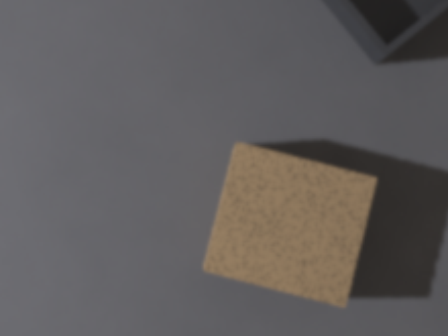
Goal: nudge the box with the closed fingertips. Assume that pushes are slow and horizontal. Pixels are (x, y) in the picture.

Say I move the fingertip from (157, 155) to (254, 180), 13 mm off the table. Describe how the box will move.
It slides, and turns clockwise by about 15° (seen from above).
